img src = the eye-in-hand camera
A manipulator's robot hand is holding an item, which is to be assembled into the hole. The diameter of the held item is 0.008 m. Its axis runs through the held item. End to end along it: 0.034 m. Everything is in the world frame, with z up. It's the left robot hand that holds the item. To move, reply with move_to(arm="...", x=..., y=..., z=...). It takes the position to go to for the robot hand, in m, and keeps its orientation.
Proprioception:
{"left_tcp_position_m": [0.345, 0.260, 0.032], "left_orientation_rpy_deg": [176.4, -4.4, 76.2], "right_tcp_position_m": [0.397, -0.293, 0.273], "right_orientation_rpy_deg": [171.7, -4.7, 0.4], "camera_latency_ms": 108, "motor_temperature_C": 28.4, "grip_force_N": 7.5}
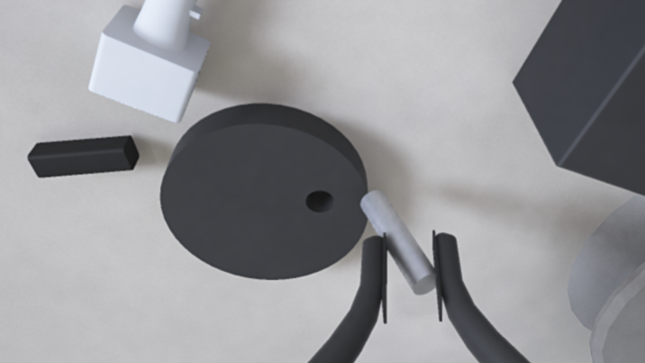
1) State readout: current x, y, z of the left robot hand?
[0.345, 0.260, 0.032]

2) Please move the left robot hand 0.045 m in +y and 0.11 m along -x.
move_to(arm="left", x=0.235, y=0.305, z=0.032)

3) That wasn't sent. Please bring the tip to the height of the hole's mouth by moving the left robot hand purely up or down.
move_to(arm="left", x=0.345, y=0.260, z=0.029)

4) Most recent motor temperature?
28.4 C
